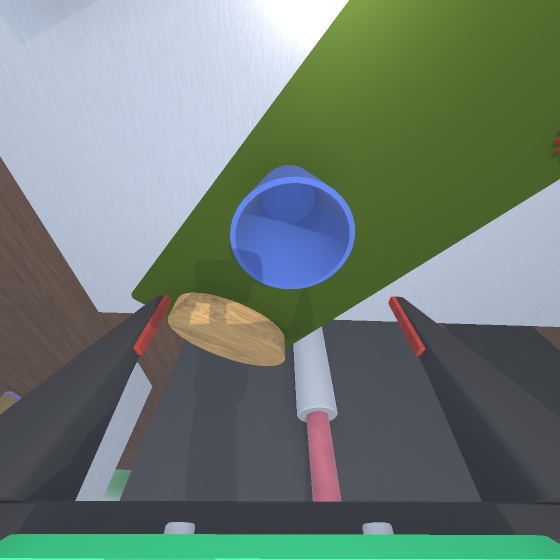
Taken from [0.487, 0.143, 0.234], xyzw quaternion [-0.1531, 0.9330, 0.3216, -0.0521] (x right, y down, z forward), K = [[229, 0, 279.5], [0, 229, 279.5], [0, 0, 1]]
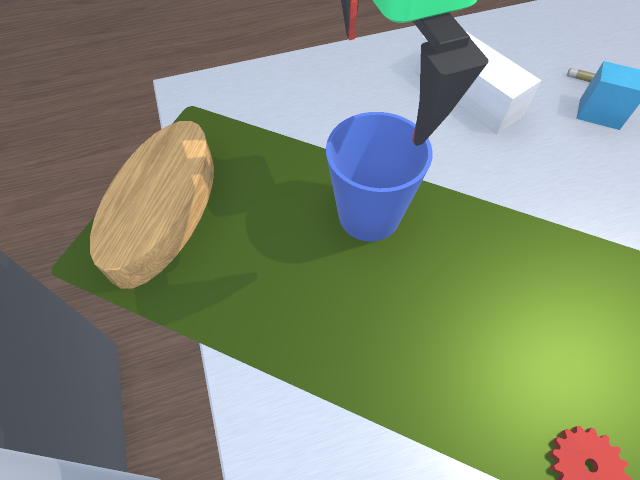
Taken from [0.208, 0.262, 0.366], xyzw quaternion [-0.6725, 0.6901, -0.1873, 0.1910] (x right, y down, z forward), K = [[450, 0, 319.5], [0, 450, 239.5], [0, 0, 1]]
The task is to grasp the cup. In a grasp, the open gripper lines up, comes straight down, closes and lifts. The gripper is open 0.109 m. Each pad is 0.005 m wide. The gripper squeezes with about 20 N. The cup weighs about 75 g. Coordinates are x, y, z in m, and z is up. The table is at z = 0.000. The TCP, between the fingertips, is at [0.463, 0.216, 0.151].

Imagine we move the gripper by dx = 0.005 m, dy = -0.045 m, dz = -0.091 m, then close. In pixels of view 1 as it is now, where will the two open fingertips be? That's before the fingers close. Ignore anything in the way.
[215, 162] and [373, 162]

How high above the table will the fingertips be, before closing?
0.060 m

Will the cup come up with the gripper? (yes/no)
no
